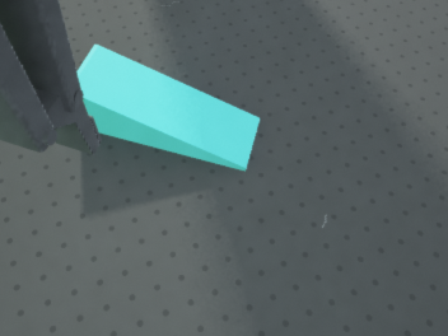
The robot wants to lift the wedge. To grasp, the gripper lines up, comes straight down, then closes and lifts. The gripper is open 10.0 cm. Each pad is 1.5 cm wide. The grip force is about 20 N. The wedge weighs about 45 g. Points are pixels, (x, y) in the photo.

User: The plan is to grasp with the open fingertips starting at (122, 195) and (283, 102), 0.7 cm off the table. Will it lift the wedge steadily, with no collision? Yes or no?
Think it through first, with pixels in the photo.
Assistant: Way in: clear.
The fingers overlap it by 0.6 cm from their tips.
They meet a corner or a slope.
That's too steep for friction to hold.
Answer: No
